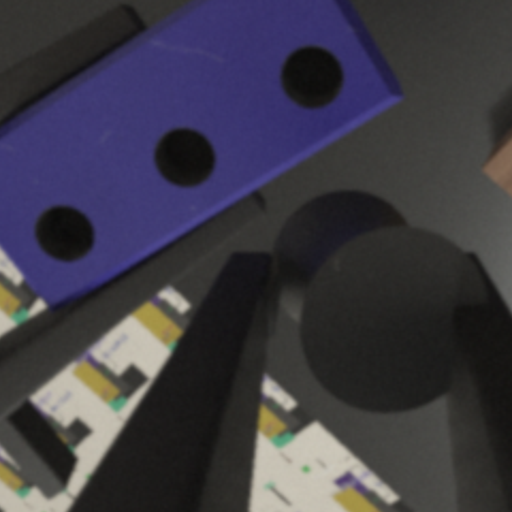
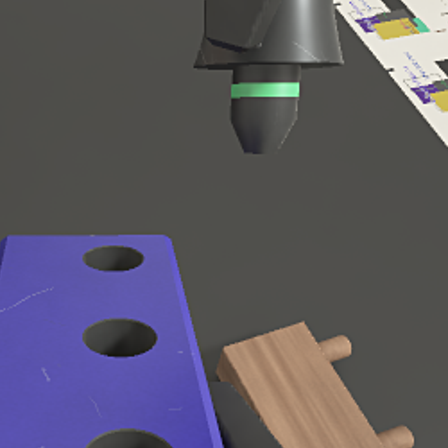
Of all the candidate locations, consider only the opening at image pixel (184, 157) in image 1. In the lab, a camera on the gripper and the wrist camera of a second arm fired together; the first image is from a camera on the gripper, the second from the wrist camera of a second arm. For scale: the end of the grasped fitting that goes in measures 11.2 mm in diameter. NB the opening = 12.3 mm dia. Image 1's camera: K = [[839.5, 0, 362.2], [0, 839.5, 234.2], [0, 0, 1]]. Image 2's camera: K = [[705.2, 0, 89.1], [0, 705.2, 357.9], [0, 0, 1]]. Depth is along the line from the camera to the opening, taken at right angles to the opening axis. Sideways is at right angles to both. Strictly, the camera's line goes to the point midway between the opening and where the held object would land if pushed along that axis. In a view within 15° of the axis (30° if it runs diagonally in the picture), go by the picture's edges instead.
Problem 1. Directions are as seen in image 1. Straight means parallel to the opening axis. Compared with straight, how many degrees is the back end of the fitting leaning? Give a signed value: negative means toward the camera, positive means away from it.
-12°

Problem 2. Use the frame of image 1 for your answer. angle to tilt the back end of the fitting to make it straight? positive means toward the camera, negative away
-12°

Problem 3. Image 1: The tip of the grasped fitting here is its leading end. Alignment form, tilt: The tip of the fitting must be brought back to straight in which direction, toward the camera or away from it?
The tip must be brought back 12° toward the camera.

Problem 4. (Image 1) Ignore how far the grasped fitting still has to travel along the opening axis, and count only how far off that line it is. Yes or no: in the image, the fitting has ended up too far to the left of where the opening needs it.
No

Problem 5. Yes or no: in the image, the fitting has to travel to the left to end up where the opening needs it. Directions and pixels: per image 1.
Yes

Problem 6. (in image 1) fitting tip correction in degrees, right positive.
8
